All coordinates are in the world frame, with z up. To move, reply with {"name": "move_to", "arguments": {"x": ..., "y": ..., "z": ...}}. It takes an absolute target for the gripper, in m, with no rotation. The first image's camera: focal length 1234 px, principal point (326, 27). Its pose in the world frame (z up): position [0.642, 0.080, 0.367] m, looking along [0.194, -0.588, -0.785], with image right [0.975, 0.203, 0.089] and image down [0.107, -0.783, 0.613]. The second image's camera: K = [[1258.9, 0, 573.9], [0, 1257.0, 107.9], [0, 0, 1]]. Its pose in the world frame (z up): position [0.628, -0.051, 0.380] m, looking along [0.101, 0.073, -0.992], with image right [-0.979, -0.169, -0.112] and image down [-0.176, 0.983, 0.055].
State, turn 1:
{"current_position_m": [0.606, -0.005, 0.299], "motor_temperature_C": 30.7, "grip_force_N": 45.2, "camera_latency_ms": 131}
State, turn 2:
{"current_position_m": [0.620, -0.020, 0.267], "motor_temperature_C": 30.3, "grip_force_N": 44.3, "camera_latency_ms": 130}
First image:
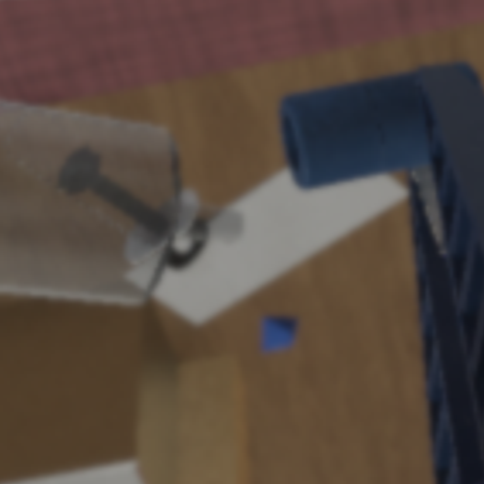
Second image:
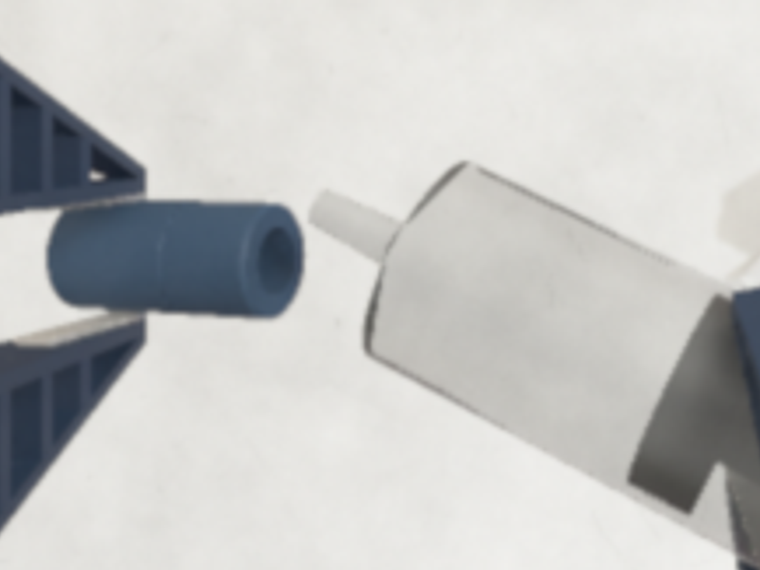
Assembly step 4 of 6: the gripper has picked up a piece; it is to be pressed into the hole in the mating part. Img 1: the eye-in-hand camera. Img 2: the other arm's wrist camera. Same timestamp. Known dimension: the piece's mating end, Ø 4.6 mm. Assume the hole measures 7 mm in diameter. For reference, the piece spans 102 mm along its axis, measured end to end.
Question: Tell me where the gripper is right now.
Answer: [0.620, -0.020, 0.267]

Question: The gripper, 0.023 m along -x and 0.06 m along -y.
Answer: {"name": "move_to", "arguments": {"x": 0.597, "y": -0.080, "z": 0.267}}

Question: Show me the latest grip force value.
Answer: 44.3 N

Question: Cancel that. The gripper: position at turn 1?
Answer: [0.606, -0.005, 0.299]
